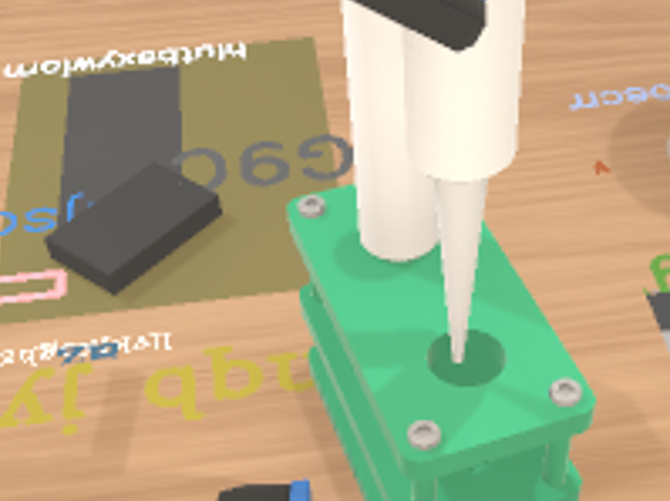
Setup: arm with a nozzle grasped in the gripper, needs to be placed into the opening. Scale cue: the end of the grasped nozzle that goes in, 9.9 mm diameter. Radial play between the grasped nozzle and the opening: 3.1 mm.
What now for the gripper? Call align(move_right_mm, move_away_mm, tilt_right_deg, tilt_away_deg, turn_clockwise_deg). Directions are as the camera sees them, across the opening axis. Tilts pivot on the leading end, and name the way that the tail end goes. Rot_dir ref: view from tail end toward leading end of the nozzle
align(1.7, 3.4, 0, 0, 0)
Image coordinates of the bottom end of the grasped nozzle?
(457, 359)
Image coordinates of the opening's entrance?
(466, 357)
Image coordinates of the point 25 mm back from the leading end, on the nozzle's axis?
(459, 262)
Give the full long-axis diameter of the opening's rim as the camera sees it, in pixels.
80
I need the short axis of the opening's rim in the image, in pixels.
57
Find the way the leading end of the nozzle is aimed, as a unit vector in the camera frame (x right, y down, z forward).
[0.02, 0.61, 0.79]
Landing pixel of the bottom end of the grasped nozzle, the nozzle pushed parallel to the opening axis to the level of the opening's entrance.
(457, 369)
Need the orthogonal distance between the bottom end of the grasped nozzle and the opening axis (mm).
3.8
